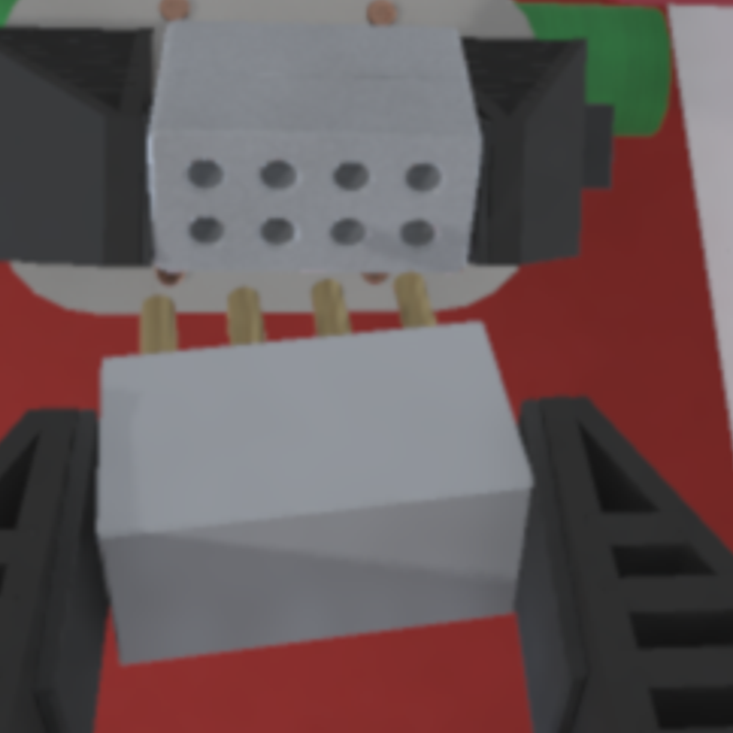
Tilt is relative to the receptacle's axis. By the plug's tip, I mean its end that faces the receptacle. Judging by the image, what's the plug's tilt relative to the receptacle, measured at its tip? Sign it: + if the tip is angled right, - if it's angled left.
-6°
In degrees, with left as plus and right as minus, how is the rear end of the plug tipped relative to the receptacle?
-6°
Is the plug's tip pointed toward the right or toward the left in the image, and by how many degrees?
Toward the left, 6°
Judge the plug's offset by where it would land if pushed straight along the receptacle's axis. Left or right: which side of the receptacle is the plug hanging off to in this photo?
left
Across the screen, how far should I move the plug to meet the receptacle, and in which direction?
3.0 mm to the right
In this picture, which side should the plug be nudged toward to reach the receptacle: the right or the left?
It should be nudged toward the right.
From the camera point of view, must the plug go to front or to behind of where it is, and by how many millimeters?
To behind, 1.2 mm
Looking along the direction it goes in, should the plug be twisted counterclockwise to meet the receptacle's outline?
No.
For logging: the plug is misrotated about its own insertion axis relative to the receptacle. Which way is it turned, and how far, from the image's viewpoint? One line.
counterclockwise 2 degrees
